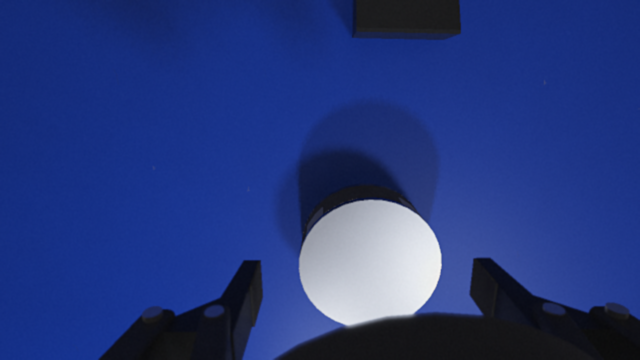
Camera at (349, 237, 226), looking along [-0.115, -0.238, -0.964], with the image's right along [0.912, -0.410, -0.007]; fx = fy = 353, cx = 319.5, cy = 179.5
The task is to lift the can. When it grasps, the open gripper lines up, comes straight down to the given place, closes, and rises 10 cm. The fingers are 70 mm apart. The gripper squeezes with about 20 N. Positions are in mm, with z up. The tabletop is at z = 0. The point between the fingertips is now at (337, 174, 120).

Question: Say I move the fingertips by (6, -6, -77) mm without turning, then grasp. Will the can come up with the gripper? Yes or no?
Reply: No
